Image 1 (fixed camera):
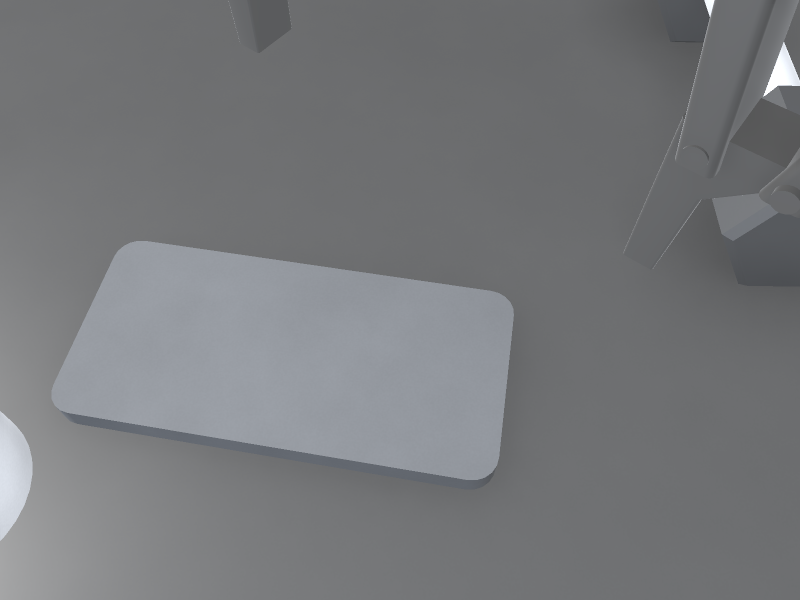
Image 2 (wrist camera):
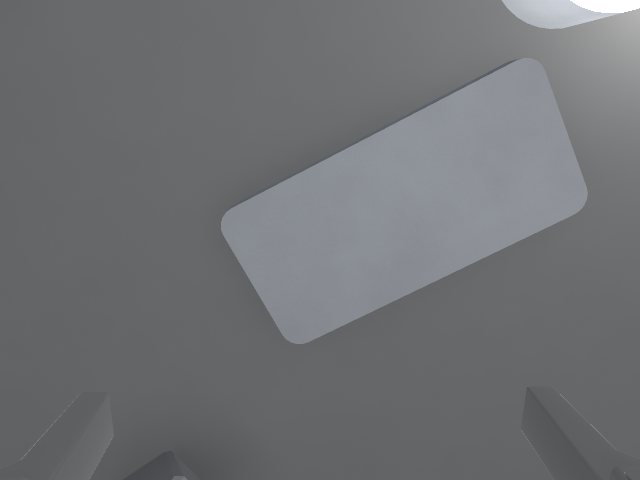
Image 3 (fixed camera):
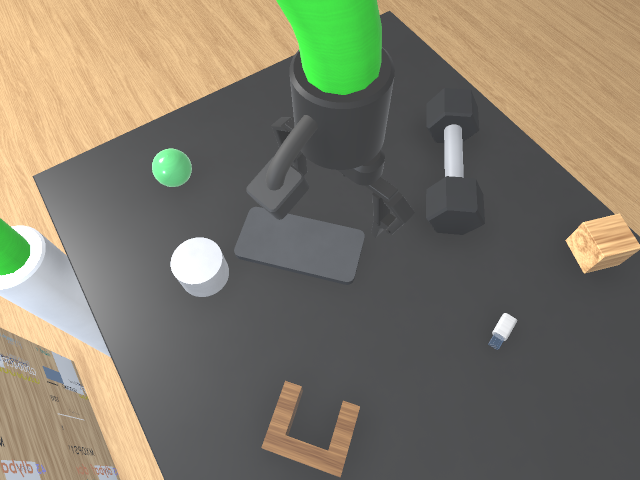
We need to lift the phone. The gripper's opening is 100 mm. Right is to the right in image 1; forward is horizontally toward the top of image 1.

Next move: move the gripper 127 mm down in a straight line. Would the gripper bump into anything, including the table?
Yes.
